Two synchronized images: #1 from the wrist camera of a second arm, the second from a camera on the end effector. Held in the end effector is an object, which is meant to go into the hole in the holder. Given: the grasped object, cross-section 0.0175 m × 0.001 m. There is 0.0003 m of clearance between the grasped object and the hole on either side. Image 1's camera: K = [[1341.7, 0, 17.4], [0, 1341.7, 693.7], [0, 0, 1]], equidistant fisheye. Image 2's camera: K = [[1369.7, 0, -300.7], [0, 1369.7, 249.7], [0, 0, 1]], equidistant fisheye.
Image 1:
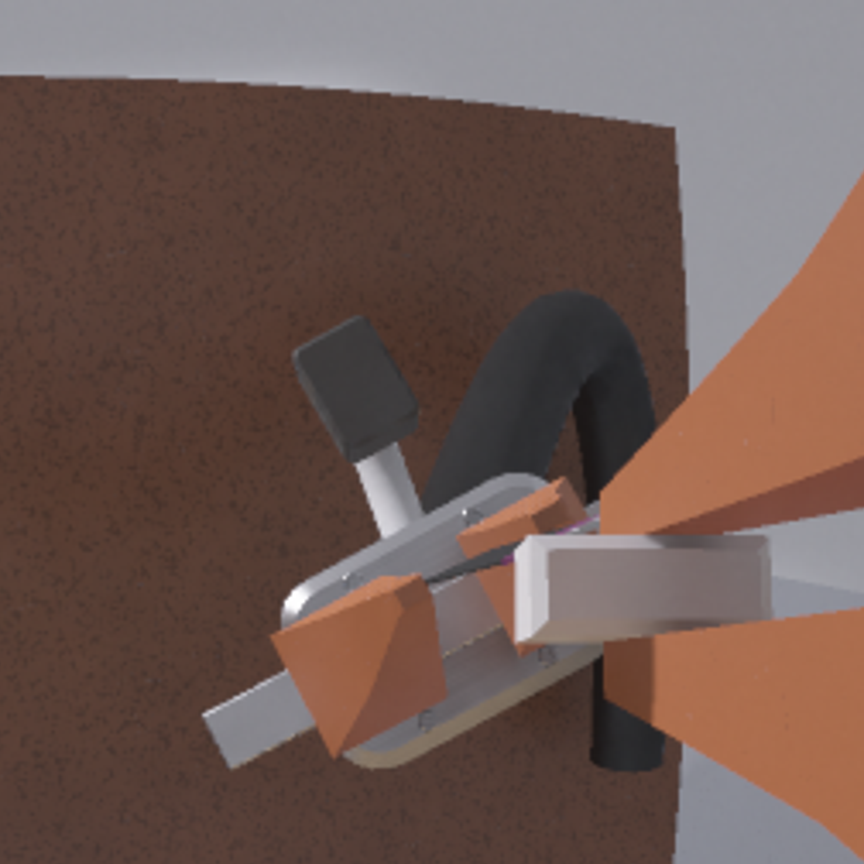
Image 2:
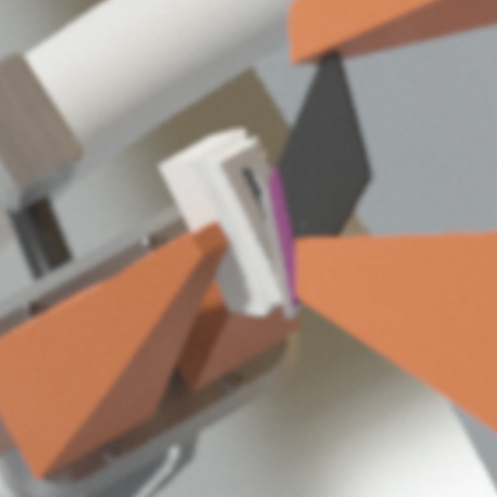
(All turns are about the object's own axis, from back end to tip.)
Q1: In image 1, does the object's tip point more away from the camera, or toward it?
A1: toward
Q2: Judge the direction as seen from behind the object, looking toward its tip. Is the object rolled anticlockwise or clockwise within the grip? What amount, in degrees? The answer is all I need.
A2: 6 degrees anticlockwise
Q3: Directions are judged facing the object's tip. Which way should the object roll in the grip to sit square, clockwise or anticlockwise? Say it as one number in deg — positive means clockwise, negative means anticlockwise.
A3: -6
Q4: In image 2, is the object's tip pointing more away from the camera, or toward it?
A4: away
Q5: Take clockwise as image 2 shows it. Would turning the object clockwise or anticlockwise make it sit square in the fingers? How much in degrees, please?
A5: 6 degrees clockwise
